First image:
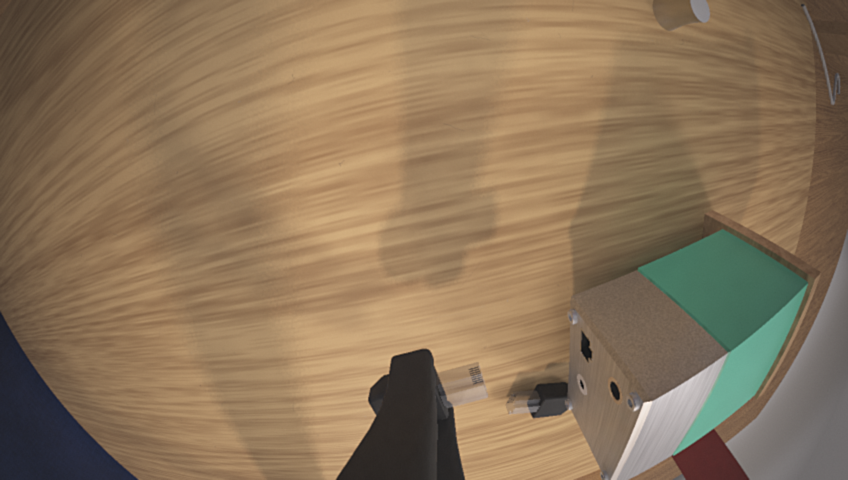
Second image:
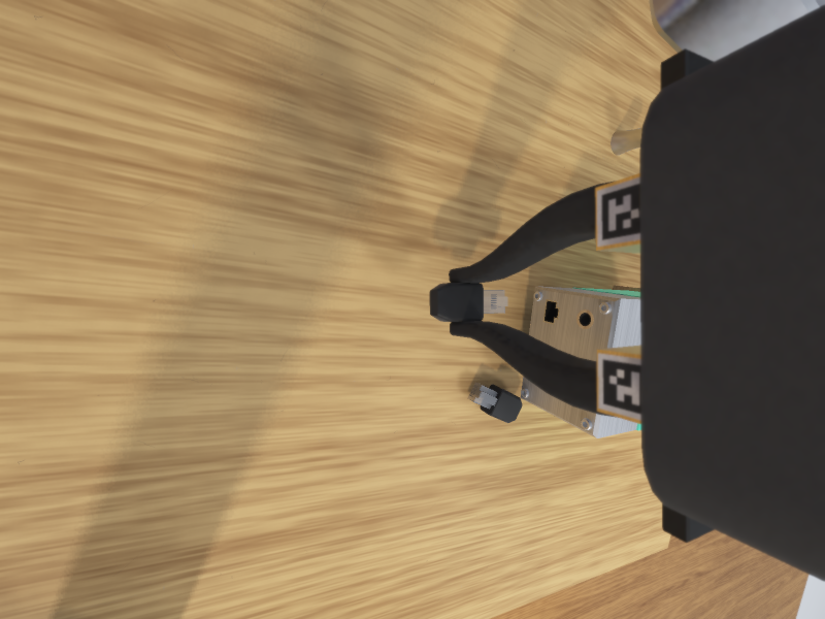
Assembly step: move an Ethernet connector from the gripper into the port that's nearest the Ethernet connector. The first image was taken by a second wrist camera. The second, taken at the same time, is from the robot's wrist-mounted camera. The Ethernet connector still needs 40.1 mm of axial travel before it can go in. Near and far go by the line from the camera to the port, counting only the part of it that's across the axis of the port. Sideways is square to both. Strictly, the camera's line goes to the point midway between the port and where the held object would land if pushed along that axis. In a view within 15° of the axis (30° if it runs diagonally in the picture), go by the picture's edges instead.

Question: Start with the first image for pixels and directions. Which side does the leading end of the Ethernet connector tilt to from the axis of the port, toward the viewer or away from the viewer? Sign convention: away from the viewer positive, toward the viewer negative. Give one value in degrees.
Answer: -3
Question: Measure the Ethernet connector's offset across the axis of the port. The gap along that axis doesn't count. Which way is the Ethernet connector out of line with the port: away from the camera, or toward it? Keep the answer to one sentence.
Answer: It is out of line toward the camera.
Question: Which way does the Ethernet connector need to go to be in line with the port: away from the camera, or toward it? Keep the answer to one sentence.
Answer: It needs to go away from the camera.
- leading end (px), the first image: (483, 379)
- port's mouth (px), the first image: (585, 346)
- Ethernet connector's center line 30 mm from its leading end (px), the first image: (399, 400)
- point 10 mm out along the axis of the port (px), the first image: (561, 355)
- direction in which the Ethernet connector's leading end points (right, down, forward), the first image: [0.95, -0.30, -0.08]
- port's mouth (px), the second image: (550, 311)
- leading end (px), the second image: (501, 301)
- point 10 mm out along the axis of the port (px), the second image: (537, 311)
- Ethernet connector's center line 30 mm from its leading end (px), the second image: (450, 302)
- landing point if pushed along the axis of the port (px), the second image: (556, 303)
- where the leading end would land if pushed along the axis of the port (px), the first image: (590, 342)
